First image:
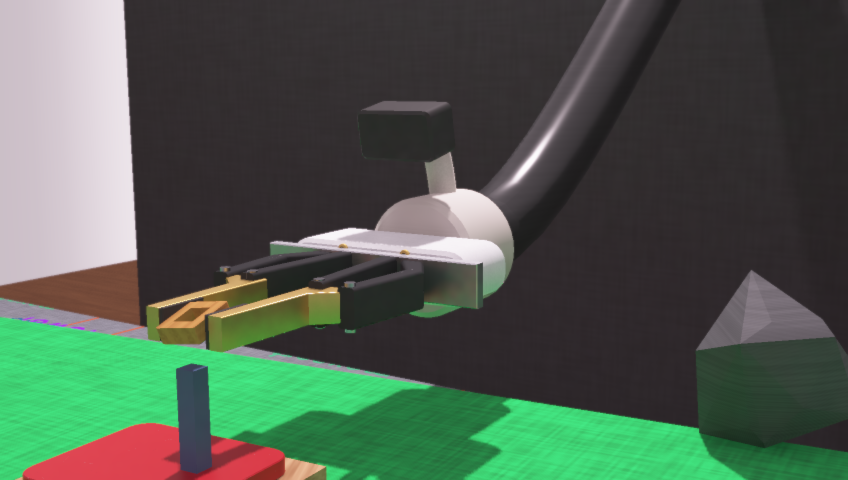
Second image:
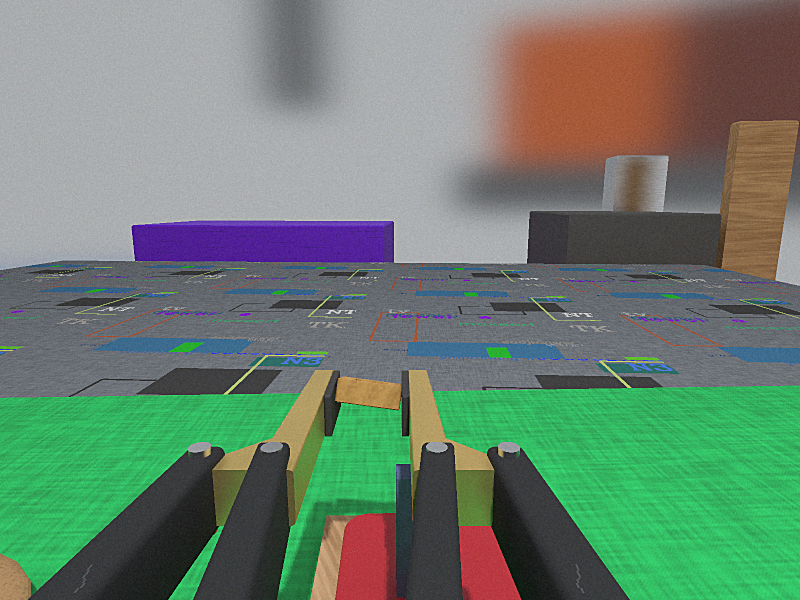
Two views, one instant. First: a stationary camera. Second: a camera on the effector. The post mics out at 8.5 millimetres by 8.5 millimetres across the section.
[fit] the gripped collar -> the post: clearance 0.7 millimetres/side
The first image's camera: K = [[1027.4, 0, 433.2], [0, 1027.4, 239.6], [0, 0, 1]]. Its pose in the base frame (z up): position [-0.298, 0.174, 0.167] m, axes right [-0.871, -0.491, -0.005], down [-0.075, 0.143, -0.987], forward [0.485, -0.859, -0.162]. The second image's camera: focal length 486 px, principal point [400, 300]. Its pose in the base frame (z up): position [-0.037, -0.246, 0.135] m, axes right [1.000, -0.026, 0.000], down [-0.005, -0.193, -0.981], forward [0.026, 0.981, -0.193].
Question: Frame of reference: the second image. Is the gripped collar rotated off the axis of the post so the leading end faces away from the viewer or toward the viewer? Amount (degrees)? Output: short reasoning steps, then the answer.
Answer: Leading end at [368, 403]
10 mm back along its center line: [372, 371]
If it were straight, that would be at [367, 373]
The difference has a component of 3.3 px away from the viewer
At about 1.08 px/mm, that's 3.3 / 1.08 = 3.1 mm
Its top leans asin(3.1 / 10) = 18° that way, so its leading end points toward the viewer
Answer: 18° toward
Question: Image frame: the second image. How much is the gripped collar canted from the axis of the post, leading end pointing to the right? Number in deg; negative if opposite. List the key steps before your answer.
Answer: Leading end at [368, 403]
10 mm back along its center line: [372, 371]
If it were straight, that would be at [367, 373]
The difference has a component of 4.5 px to the right
At about 3.18 px/mm, that's 4.5 / 3.18 = 1.4 mm
Its top leans asin(1.4 / 10) = 8° that way, so its leading end points to the left
Answer: -8
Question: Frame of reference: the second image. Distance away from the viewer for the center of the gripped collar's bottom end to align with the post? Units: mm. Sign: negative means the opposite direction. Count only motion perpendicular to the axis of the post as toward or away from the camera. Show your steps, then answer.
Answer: The second image: leading end at [368, 403], post at [410, 471]
The first image: leading end at [198, 330], post at [191, 367]
Let g be the gap along the axis, d the offset away from the second image's camera, and s the offset to the right in the second image
s ≈ -12.8 mm
In the second image it looks 20.0 mm out along the axis: 0.86 g + 0.51 d + 0.02 s = 20.0
In the first image it looks 13.1 mm out along the axis: 0.96 g - 0.2 d + 0.19 s = 13.1
Solving: g = 18.1 mm, d = 9.2 mm
Answer: -9.2
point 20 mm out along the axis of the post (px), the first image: [189, 316]
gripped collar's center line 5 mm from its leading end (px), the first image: [193, 319]
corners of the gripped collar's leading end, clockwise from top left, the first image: [162, 344], [196, 317], [234, 317], [200, 344]
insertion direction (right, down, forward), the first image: [0.00, 0.99, 0.16]
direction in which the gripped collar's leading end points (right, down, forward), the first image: [0.28, 0.90, 0.35]
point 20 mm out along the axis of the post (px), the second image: [410, 409]
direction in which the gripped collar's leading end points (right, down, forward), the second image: [-0.13, 0.98, -0.12]
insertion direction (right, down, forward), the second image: [0.00, 0.98, 0.19]
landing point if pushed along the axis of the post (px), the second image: [369, 455]
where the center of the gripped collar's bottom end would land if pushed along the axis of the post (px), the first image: [200, 378]
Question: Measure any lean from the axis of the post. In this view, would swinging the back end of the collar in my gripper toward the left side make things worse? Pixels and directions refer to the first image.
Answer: Yes
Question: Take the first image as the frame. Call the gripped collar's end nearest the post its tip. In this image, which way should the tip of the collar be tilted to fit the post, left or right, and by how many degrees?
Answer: Left, 18 degrees
